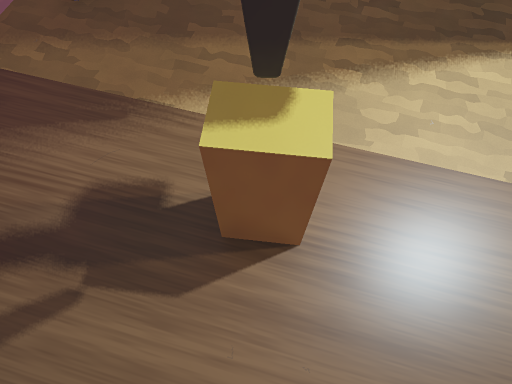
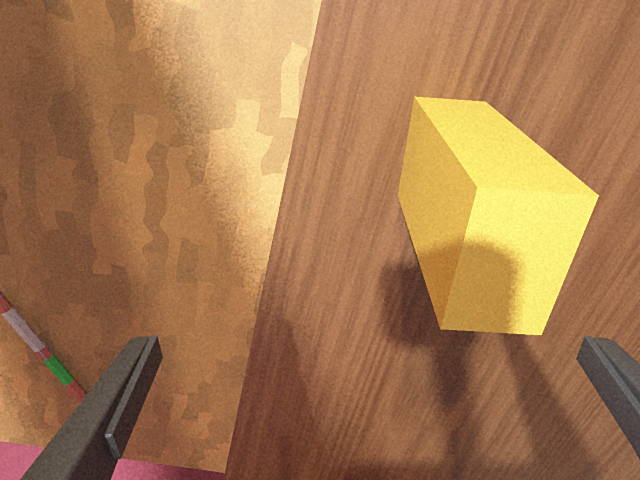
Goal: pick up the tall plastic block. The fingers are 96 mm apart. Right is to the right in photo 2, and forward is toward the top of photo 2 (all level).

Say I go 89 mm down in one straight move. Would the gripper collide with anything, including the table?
Yes
